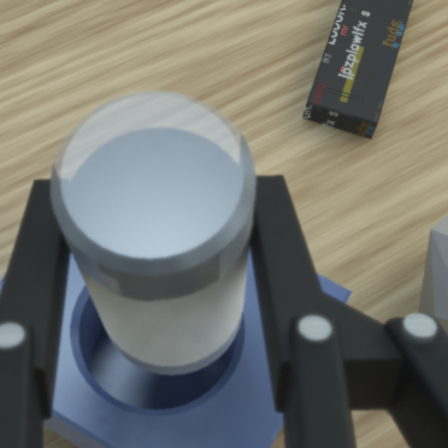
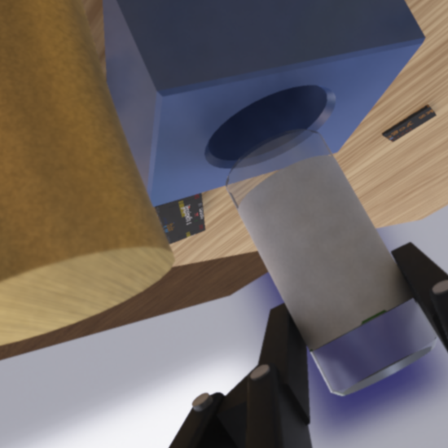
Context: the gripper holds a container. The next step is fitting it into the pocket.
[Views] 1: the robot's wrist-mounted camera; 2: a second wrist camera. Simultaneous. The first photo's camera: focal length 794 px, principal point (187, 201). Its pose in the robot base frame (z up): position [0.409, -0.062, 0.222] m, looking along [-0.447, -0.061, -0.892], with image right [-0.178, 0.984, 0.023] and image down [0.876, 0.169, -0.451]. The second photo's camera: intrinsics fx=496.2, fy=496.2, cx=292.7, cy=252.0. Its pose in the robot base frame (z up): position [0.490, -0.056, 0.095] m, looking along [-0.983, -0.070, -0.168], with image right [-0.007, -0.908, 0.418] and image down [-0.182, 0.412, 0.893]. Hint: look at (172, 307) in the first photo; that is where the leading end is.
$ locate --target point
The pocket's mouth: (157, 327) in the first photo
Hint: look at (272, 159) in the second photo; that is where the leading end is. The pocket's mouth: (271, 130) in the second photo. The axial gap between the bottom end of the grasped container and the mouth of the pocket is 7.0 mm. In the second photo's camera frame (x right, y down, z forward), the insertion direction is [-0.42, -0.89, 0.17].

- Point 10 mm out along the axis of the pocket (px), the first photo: (157, 314)
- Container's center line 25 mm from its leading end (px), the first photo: (167, 271)
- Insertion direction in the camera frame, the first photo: [-0.02, 0.45, 0.89]
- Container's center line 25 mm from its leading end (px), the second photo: (310, 229)
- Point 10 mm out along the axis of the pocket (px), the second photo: (285, 159)
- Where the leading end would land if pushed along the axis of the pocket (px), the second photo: (262, 139)
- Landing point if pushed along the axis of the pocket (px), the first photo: (172, 317)
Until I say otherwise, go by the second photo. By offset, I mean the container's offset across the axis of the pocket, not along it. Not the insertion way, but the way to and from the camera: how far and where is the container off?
2.8 mm too far from the camera
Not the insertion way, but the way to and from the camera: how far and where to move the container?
2.8 mm closer to the camera
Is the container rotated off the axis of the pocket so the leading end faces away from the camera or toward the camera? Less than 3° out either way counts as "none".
none
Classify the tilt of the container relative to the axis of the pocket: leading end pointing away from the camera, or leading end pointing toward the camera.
Away
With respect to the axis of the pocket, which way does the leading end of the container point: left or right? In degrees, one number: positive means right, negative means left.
-3
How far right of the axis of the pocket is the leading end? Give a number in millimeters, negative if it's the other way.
-3.5
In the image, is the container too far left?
Yes
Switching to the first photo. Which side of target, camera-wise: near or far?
Far.
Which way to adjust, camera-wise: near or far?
Near.
